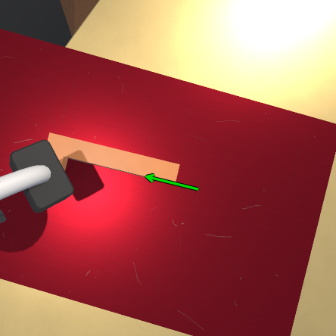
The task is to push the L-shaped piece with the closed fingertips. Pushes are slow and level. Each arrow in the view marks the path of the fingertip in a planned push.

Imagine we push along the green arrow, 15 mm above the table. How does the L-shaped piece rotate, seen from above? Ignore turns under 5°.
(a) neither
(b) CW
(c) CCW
a
